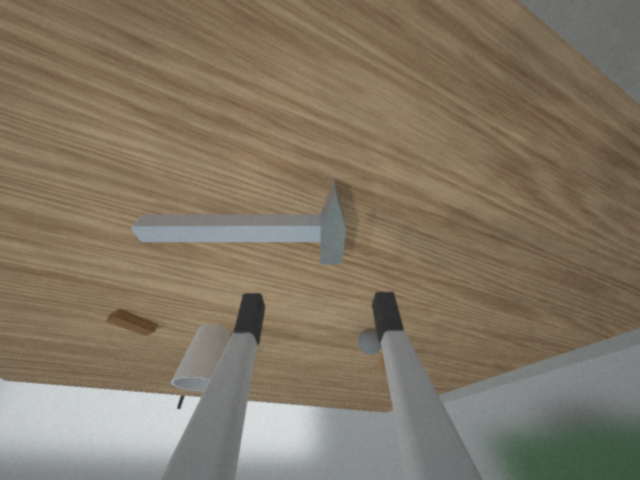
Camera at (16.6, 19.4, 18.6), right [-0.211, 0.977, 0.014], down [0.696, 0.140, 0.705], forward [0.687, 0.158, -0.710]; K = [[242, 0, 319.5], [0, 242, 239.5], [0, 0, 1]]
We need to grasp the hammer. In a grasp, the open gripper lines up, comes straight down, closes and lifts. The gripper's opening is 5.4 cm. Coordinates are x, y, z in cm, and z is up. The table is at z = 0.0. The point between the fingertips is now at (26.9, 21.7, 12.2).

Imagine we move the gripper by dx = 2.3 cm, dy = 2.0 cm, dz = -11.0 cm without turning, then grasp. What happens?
It's held firmly, and lifts cleanly.
